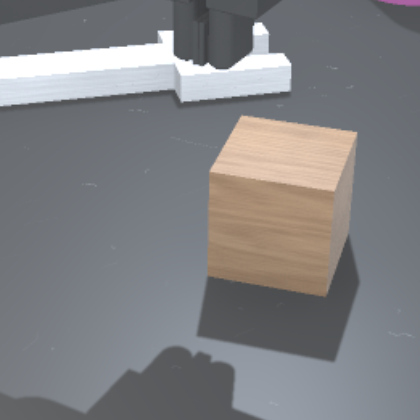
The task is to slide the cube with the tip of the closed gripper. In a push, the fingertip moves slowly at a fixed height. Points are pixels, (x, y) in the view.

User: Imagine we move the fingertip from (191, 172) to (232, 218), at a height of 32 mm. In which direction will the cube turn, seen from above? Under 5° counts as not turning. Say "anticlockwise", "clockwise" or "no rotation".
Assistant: anticlockwise
